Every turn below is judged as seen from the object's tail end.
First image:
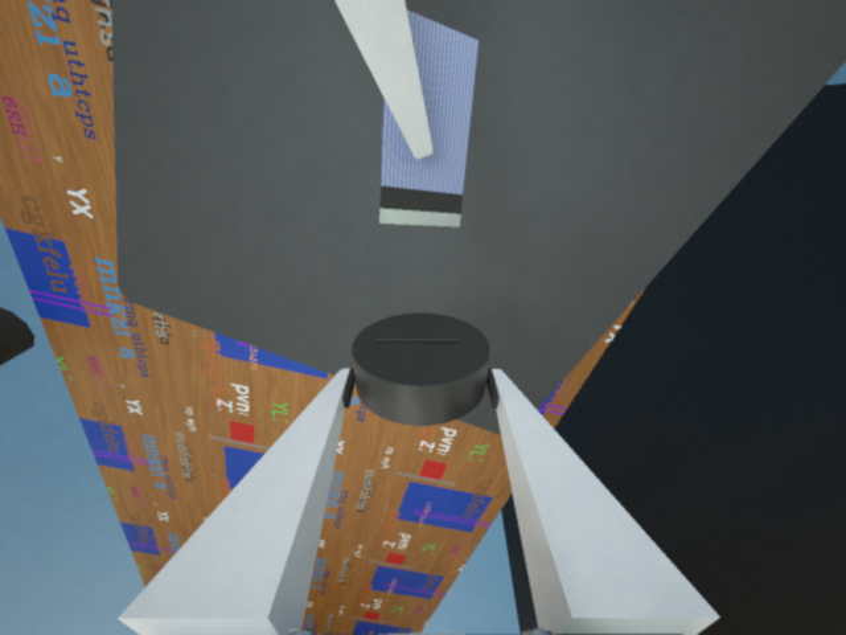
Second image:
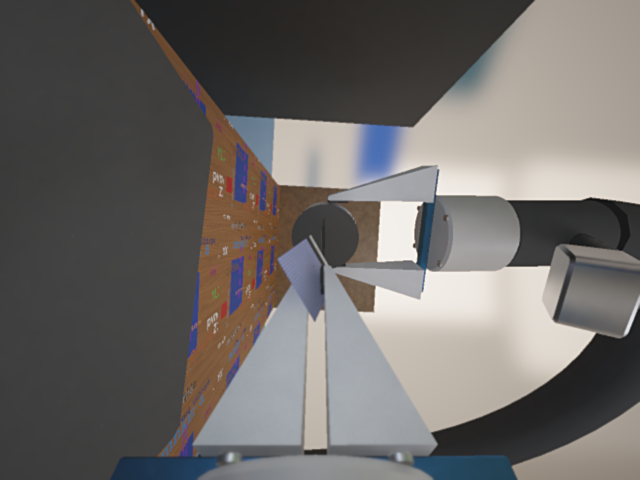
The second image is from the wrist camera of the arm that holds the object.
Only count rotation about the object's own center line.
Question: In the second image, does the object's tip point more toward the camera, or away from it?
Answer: away

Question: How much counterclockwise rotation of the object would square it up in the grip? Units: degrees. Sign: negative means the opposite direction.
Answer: -31
